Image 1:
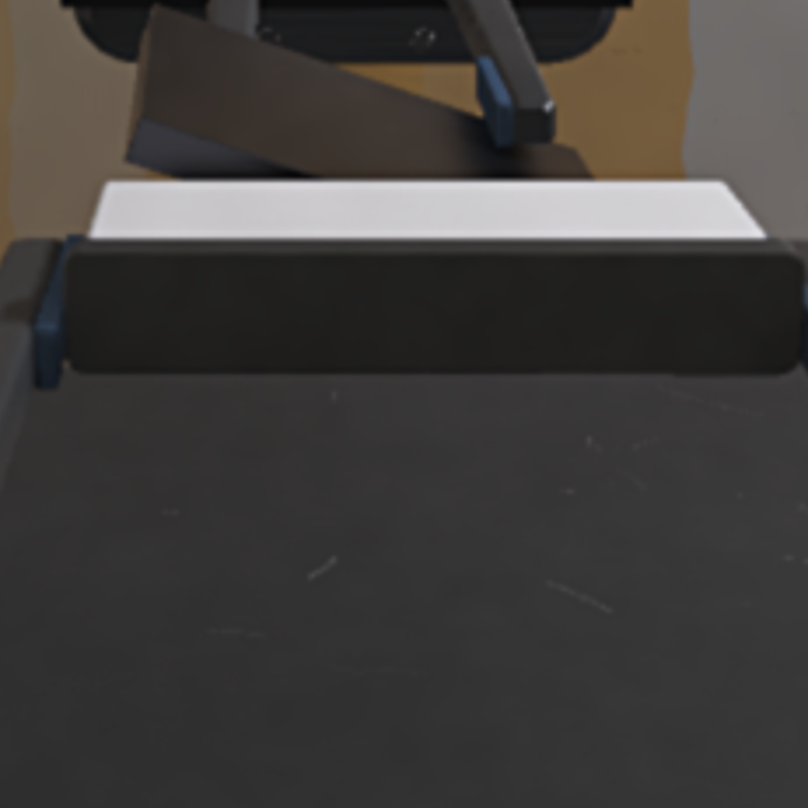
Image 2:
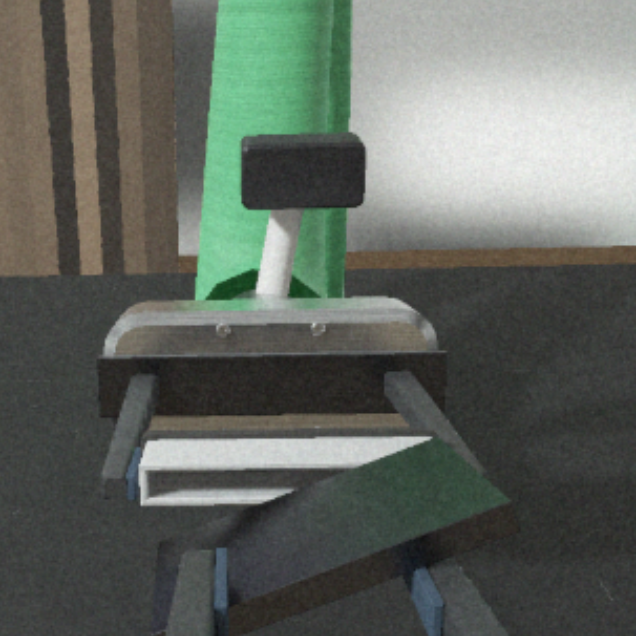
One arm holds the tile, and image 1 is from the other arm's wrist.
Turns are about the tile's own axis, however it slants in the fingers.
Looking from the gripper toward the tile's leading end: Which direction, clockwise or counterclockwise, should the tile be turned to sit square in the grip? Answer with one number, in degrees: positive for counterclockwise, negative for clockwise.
-20
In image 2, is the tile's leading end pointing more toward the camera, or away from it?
Away
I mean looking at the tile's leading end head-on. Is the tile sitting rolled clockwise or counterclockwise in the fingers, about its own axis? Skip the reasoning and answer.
Clockwise
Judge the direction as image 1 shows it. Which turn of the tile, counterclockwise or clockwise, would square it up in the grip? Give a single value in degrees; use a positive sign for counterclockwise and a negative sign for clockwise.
20
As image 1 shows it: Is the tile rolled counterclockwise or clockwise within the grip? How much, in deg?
Clockwise, 20 degrees
